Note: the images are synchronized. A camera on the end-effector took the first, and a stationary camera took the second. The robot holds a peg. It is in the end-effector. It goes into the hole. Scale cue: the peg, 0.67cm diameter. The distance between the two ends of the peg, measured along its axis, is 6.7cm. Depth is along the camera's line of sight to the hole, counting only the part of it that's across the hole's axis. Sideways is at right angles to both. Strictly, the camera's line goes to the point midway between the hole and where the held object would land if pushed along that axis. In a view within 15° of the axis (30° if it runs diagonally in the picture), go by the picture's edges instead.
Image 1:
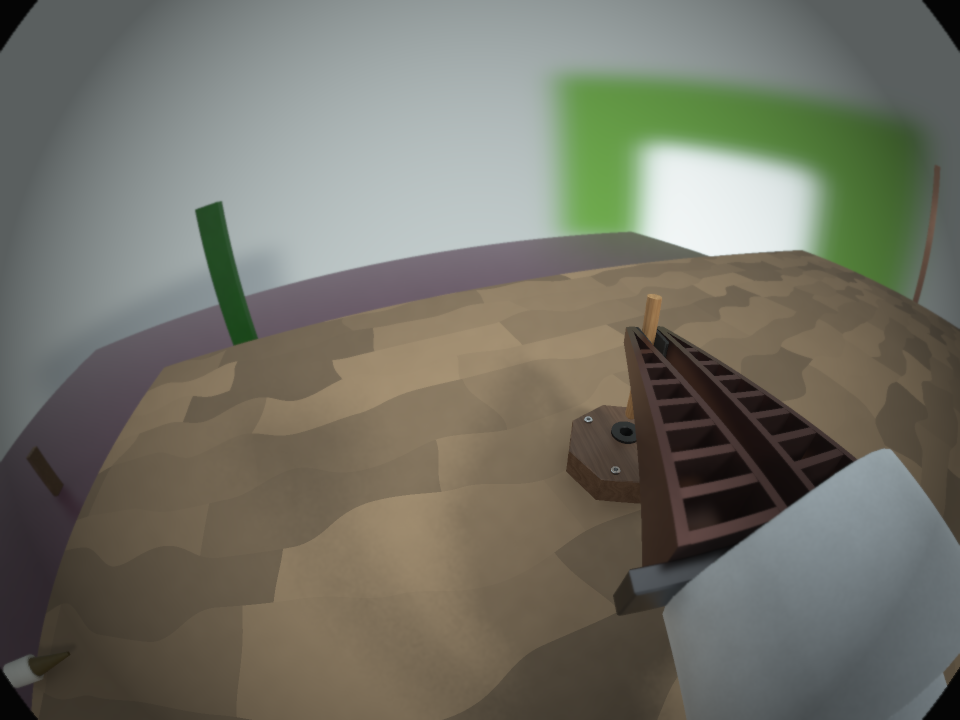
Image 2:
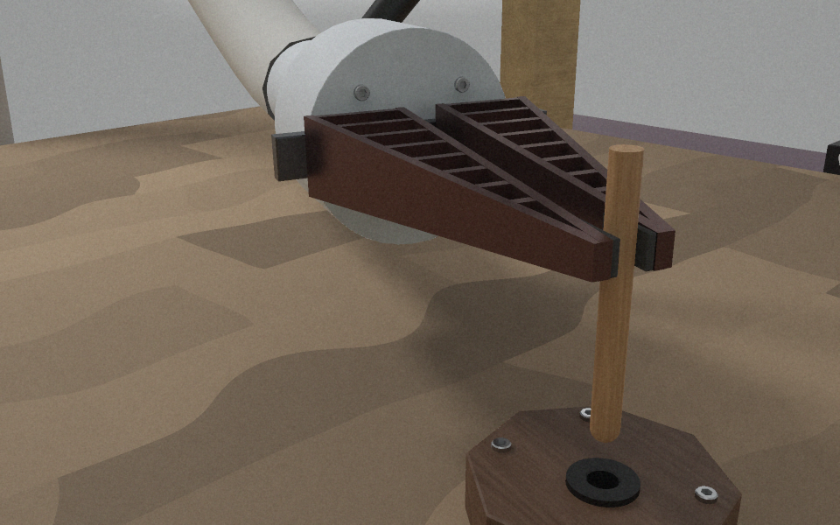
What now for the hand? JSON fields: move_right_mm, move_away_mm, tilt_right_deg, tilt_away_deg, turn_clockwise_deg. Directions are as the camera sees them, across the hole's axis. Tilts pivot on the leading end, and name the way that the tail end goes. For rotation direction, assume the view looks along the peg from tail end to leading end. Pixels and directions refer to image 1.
{"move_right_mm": -0.4, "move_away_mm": 0.5, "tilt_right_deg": -1, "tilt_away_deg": 0, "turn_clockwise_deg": 0}
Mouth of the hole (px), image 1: (626, 431)
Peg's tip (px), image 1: (630, 417)
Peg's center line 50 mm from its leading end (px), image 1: (649, 331)
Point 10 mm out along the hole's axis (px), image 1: (629, 417)
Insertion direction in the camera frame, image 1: [0.06, 0.86, 0.51]
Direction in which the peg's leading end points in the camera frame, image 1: [0.05, 0.86, 0.51]
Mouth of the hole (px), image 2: (602, 478)
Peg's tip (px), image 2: (604, 440)
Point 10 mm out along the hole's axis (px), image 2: (606, 441)
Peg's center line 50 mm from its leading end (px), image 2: (620, 229)
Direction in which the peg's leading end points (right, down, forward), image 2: [0.02, 0.93, 0.36]
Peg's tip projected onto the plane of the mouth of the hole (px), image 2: (600, 477)
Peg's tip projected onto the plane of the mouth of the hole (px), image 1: (626, 431)
